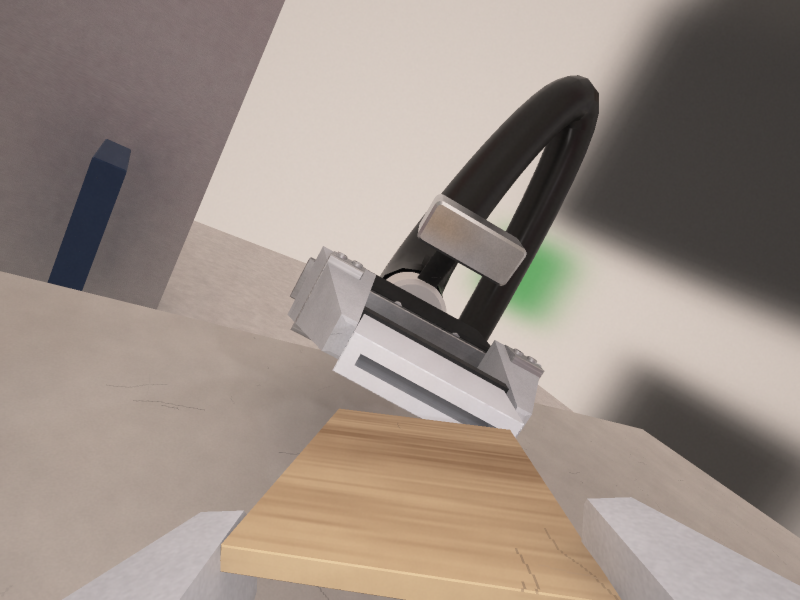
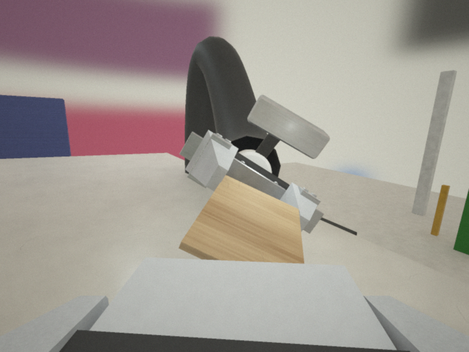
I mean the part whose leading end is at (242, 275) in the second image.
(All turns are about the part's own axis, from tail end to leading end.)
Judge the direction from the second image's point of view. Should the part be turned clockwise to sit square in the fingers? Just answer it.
yes
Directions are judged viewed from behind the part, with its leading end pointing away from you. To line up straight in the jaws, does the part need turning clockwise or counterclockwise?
counterclockwise
